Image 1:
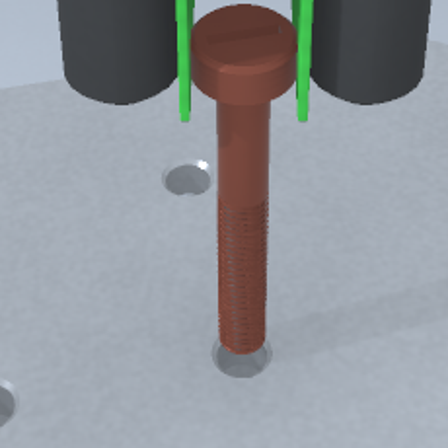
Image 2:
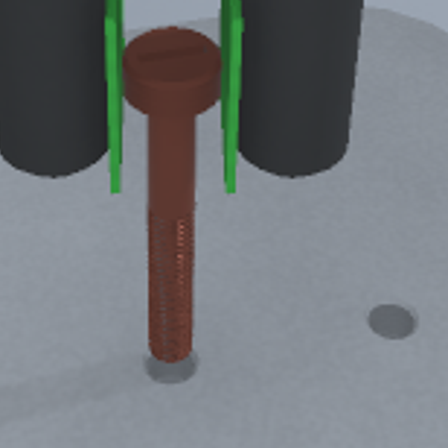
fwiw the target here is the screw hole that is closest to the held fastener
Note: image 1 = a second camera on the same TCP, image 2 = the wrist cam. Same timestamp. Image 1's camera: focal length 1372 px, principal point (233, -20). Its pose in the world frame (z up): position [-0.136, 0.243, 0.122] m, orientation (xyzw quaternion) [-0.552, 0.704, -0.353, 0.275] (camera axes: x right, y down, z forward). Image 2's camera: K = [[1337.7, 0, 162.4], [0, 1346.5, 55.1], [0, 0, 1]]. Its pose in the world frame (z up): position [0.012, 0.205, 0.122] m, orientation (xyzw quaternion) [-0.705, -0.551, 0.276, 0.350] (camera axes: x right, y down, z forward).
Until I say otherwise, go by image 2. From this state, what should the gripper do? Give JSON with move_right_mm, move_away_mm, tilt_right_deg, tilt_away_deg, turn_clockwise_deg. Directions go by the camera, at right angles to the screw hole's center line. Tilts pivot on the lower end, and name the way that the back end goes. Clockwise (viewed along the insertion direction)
{"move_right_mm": 0.0, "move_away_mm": 0.0, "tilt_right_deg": 0, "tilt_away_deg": 0, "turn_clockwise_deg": 0}
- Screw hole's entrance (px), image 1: (241, 352)
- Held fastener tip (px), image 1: (242, 336)
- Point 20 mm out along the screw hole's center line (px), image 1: (243, 182)
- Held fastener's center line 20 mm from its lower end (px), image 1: (243, 162)
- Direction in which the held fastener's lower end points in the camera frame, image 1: [0.00, 0.80, 0.60]
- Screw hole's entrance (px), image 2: (170, 361)
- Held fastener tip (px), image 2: (170, 346)
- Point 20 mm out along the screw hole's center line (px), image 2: (170, 196)
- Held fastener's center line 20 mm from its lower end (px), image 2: (171, 177)
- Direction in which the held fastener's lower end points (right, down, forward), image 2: [0.00, 0.80, 0.60]
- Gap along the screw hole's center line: 2.1 mm
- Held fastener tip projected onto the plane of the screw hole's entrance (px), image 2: (170, 362)
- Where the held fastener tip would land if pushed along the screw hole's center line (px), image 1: (241, 352)
